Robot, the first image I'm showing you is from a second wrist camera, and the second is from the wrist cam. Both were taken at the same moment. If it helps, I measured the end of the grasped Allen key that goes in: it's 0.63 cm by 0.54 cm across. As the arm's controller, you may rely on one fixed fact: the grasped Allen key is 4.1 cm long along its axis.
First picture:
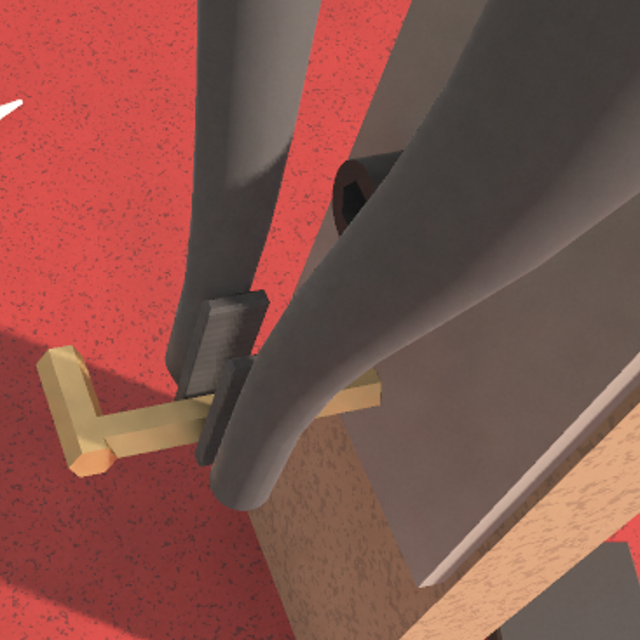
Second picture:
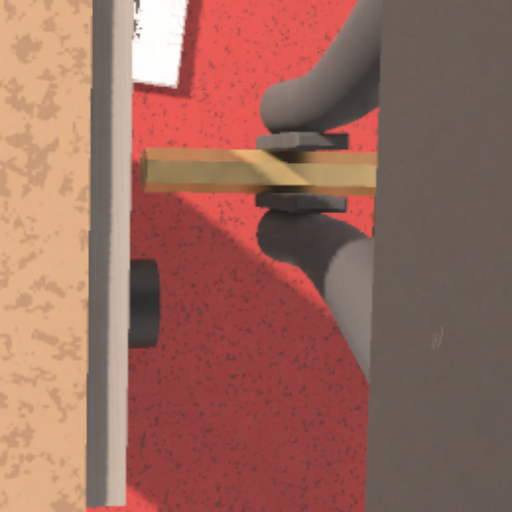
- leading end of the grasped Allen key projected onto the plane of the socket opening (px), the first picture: (373, 384)
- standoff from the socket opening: 0.1 mm
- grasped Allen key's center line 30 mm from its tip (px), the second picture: (345, 173)
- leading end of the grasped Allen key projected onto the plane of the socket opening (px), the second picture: (140, 169)
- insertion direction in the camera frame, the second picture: [-0.98, 0.00, -0.19]
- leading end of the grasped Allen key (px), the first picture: (372, 385)

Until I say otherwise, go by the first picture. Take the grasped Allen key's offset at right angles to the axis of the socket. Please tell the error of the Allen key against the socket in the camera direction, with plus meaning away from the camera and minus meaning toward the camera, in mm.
+2.2 mm
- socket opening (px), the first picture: (354, 207)
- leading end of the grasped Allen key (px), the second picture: (141, 169)
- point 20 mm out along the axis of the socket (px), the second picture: (300, 303)
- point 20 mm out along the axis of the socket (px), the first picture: (200, 235)

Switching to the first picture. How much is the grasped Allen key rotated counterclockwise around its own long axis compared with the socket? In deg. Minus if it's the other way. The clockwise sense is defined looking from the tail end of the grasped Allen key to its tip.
4
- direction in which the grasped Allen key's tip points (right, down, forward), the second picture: [-0.98, 0.00, -0.19]
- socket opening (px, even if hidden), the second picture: (153, 303)

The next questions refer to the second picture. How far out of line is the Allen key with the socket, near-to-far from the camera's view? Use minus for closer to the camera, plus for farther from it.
+13.0 mm
